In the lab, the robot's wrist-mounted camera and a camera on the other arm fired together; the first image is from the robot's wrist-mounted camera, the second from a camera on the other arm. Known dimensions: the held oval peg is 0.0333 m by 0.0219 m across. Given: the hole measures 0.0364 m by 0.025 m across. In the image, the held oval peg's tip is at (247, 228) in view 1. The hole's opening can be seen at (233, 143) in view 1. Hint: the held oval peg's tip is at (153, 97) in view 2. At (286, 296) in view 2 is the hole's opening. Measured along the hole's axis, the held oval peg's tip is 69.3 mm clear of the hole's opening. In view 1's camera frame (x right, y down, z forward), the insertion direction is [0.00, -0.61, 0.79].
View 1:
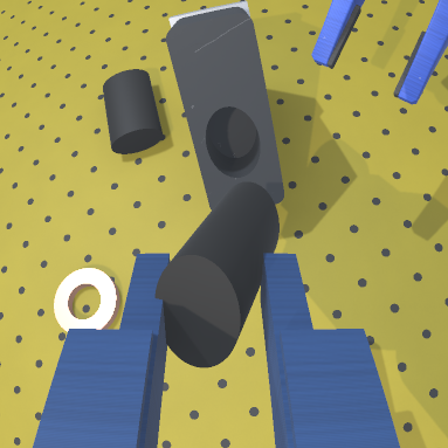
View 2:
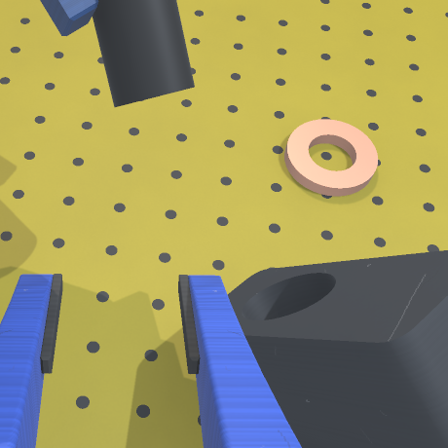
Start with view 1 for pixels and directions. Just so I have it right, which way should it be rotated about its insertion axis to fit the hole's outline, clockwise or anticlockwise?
Anticlockwise
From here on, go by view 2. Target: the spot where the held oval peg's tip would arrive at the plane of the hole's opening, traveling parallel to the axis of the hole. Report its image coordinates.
(272, 299)
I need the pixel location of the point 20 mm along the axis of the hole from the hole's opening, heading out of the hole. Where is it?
(253, 239)
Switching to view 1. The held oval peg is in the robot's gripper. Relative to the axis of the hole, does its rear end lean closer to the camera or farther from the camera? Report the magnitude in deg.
closer, 8.9°
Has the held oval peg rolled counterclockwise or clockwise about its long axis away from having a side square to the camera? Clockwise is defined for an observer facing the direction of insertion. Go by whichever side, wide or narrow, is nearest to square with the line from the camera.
counterclockwise
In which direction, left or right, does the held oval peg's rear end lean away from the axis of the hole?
left
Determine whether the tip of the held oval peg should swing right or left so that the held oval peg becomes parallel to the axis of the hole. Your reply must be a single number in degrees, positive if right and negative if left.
-15.7
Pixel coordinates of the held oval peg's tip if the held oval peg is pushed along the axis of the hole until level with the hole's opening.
(238, 151)
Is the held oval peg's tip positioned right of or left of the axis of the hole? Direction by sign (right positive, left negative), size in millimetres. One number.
2.2
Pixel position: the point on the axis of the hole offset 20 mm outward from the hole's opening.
(234, 159)
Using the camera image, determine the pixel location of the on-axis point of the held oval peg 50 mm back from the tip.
(201, 307)
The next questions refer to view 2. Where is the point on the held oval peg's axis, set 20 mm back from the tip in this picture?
(136, 24)
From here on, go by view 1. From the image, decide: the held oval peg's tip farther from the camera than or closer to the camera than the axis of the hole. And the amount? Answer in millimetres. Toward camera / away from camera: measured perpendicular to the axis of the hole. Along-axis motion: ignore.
farther, 4.6 mm
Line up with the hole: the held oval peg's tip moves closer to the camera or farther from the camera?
closer
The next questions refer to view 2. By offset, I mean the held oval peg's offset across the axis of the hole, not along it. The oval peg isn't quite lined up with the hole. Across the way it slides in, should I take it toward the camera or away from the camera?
toward
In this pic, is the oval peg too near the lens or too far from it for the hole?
Too far
